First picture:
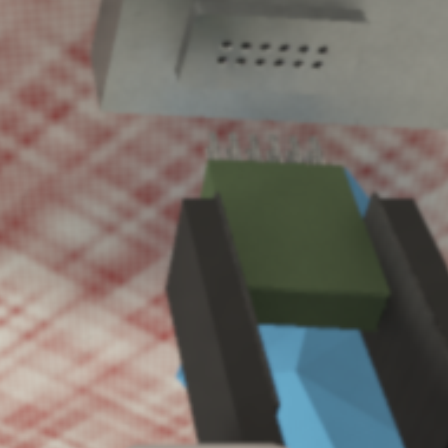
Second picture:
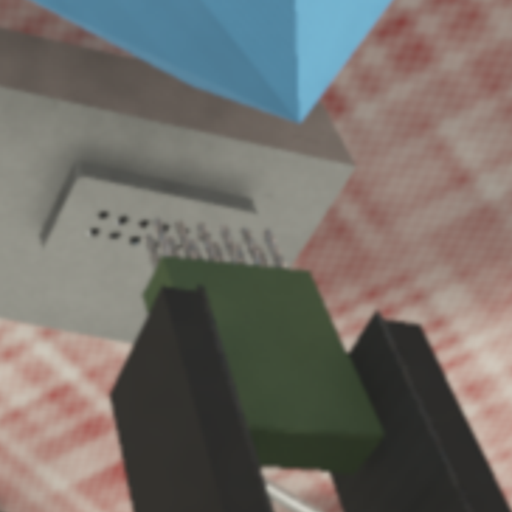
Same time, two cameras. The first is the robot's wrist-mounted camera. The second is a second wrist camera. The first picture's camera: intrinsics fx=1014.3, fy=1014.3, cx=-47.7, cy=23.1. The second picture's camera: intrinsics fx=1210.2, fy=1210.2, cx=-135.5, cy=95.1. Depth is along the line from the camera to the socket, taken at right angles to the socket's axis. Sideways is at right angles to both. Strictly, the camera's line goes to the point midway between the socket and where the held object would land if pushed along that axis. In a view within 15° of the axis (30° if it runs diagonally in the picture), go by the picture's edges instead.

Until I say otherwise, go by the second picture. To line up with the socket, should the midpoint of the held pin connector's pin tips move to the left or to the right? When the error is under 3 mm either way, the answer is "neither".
Left

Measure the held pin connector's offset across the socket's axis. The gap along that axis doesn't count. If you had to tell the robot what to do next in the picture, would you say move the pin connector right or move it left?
I'd say move it left.

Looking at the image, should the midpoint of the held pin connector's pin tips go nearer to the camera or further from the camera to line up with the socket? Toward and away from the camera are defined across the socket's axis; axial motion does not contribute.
Further

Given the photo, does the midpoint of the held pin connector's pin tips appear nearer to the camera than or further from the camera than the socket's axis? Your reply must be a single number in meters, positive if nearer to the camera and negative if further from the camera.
0.0056

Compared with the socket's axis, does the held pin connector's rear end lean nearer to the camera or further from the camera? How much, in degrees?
Further, 5°

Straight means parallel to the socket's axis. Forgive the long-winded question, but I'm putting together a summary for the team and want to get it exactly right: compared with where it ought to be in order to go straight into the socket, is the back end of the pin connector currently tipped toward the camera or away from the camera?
Away

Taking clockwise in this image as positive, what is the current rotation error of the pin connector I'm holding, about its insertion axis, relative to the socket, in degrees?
-4°

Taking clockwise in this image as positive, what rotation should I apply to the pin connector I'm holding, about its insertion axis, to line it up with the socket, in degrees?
+4°

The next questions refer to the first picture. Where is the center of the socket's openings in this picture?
(272, 55)

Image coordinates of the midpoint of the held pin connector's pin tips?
(260, 144)

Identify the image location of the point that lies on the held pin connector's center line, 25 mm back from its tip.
(302, 296)

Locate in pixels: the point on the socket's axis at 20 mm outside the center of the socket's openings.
(315, 166)

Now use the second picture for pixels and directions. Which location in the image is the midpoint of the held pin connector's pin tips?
(207, 235)

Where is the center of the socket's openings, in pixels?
(149, 234)

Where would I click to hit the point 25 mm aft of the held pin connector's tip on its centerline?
(282, 433)

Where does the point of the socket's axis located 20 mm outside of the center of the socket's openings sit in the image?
(187, 365)

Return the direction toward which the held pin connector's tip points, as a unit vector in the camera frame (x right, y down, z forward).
[-0.06, -0.64, 0.77]

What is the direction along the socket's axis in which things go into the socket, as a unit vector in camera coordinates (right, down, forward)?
[0.00, -0.58, 0.81]

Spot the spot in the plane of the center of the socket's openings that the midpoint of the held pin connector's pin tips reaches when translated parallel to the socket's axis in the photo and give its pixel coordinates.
(190, 186)

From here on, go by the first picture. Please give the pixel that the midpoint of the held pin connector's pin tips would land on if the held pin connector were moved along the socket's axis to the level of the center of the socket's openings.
(245, 101)
